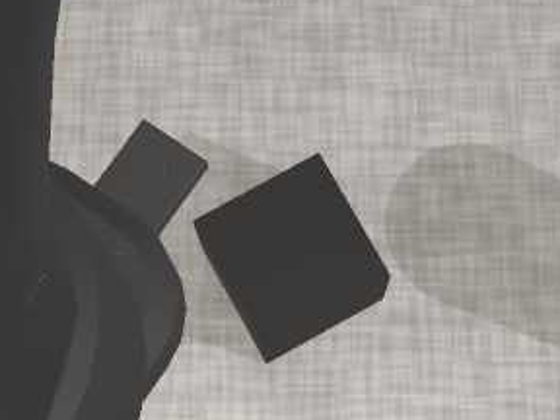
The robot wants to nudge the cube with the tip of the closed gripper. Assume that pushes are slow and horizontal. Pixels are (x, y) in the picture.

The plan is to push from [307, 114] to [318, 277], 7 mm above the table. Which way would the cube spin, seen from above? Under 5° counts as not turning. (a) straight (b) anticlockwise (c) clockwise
c
